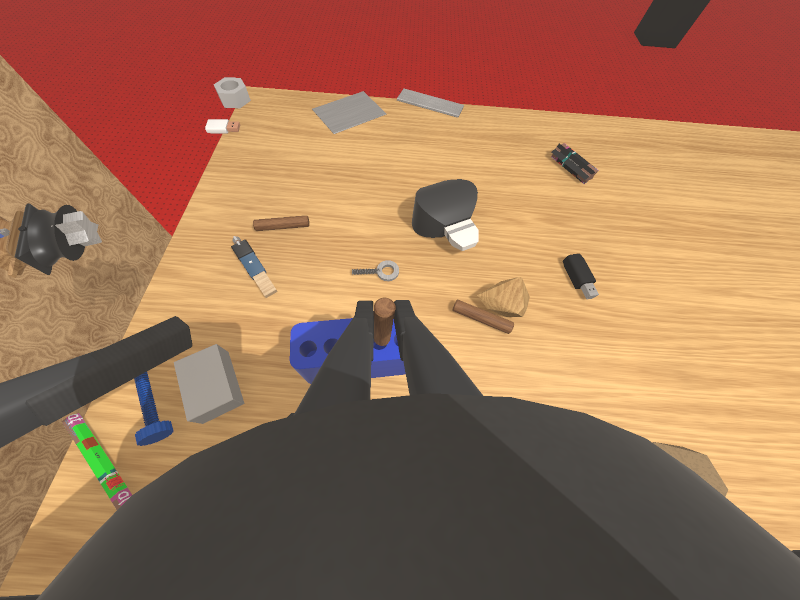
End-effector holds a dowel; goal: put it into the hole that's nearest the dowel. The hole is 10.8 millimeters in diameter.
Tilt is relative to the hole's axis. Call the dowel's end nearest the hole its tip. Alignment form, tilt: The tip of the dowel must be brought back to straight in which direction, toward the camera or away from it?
The tip must be brought back 2° toward the camera.
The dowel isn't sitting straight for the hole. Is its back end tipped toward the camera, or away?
Toward
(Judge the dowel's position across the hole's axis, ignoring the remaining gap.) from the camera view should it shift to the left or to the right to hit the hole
to the left
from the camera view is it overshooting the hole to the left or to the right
to the right
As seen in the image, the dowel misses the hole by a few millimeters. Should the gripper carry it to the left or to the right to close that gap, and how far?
To the left, 2 mm
